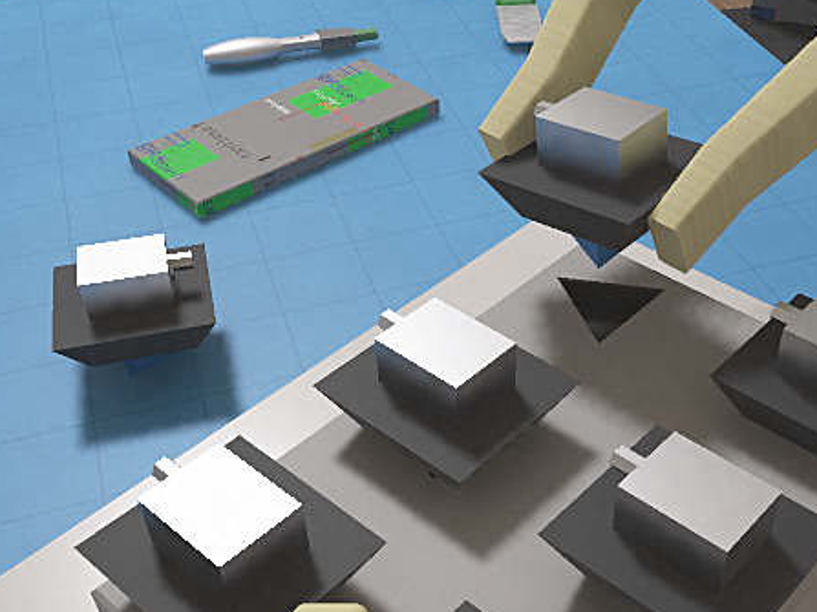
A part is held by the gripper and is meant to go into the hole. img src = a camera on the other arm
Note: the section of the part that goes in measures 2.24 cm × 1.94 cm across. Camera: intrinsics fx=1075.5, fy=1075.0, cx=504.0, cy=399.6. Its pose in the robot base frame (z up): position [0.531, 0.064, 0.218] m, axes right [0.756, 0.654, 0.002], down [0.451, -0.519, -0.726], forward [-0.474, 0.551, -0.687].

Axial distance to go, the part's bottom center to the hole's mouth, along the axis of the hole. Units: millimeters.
18.1 mm
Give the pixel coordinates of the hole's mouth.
[606, 302]
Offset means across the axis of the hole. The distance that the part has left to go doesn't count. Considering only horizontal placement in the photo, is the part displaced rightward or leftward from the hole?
It's displaced leftward.
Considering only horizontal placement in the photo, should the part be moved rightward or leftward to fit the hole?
It should be moved rightward.
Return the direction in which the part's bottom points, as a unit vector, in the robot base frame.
[0.11, 0.00, -0.99]
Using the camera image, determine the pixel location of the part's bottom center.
[604, 242]
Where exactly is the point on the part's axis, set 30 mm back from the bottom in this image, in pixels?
[601, 133]
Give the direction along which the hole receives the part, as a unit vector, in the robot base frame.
[0.00, 0.00, -1.00]
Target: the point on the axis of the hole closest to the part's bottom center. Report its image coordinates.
[611, 246]
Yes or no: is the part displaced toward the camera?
No
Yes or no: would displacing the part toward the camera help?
Yes
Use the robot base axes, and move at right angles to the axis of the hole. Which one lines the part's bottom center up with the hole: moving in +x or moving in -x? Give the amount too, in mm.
+x, 2.4 mm
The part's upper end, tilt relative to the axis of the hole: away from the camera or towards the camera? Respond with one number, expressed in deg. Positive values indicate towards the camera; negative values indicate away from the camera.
-3
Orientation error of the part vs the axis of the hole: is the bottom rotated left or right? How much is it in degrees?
Right, 5 degrees
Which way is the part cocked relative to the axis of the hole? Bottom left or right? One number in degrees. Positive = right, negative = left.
5
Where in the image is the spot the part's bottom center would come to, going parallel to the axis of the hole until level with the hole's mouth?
[599, 298]
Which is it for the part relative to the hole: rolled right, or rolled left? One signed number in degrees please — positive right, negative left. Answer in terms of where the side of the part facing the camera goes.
0
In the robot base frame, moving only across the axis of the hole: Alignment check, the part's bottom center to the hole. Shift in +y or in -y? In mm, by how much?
0.0 mm
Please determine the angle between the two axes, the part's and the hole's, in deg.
6 degrees
